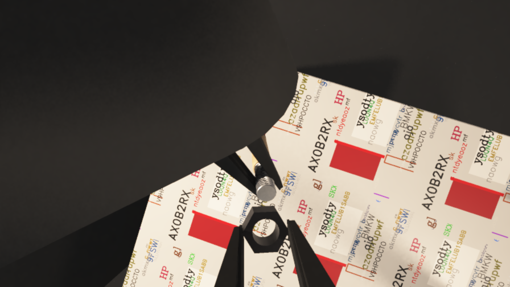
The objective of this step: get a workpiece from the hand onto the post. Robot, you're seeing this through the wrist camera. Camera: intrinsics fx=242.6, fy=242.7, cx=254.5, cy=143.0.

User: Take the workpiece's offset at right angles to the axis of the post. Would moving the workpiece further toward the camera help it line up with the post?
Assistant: Yes
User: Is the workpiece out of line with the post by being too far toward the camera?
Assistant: No
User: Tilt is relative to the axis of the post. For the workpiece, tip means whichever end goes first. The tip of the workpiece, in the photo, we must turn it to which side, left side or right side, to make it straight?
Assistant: right
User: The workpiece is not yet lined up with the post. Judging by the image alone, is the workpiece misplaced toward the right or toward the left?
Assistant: Toward the left
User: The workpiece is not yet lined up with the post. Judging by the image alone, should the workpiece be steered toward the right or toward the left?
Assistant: Toward the right
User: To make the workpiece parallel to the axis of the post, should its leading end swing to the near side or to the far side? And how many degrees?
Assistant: 19 degrees to the near side
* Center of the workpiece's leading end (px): (263, 224)
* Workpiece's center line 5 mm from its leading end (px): (264, 229)
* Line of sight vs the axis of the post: 33 degrees
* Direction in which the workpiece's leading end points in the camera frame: [-0.09, -0.02, 1.00]
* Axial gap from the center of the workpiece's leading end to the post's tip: 18.1 mm
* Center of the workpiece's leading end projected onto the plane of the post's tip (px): (260, 199)
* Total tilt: 20 degrees
